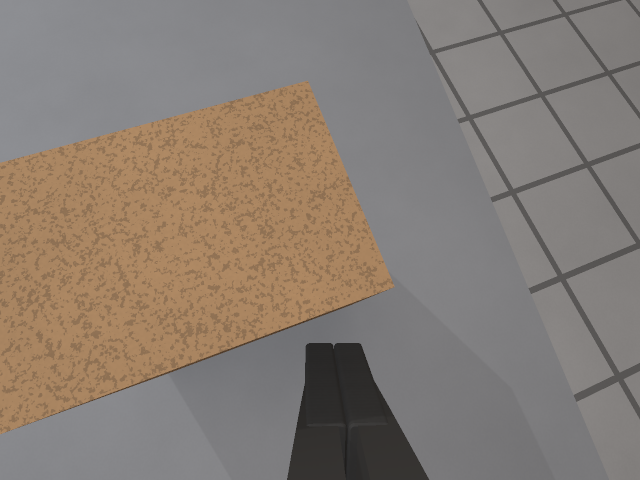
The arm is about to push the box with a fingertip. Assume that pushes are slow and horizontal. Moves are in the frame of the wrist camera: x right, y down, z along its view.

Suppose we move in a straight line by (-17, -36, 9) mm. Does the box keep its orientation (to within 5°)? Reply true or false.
false
